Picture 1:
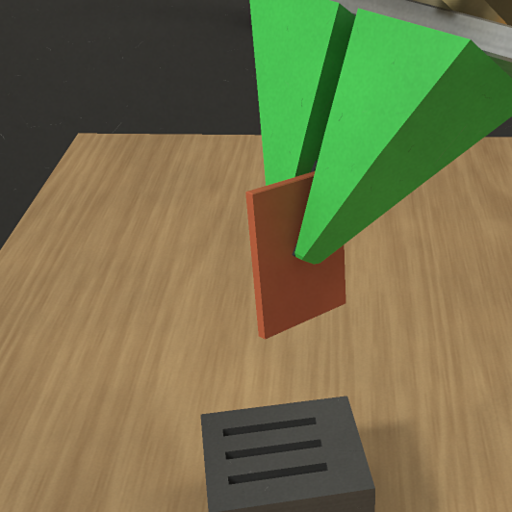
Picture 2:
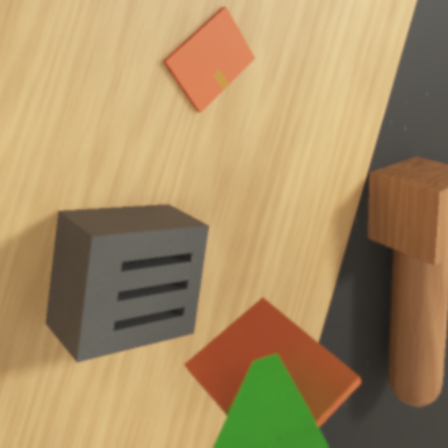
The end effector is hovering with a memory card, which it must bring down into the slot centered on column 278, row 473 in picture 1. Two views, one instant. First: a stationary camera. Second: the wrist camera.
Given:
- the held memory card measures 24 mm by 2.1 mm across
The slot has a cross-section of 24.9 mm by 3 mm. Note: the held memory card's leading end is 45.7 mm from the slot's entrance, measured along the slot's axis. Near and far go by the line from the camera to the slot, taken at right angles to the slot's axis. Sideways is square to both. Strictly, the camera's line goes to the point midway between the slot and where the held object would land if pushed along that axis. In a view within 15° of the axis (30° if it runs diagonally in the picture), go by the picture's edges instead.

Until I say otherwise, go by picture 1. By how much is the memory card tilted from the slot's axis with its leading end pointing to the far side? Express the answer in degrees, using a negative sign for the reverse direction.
-7
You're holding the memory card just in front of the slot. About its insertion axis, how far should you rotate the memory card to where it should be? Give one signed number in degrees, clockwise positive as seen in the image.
+34°
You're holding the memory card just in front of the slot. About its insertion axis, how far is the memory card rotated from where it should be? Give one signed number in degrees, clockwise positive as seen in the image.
-34°
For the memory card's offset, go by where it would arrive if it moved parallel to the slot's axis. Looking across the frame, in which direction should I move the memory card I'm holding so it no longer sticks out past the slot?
To the left.
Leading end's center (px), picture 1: (304, 319)
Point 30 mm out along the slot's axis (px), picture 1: (270, 378)
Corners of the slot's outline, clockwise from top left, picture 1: (227, 476), (326, 462), (328, 470), (228, 484)
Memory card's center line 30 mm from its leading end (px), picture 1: (296, 188)
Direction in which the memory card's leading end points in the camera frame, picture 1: [-0.01, 0.87, 0.50]
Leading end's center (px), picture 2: (225, 331)
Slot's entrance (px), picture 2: (158, 261)
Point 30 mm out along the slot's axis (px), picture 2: (214, 301)
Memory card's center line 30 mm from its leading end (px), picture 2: (312, 416)
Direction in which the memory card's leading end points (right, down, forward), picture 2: [-0.62, -0.28, 0.73]
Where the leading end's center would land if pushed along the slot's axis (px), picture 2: (134, 262)
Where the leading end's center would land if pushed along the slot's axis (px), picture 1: (311, 470)
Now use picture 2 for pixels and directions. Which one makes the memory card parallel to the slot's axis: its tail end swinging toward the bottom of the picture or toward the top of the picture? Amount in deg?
Up, 6°
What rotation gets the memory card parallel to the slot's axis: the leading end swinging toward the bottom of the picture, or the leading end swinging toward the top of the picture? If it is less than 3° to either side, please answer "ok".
Down
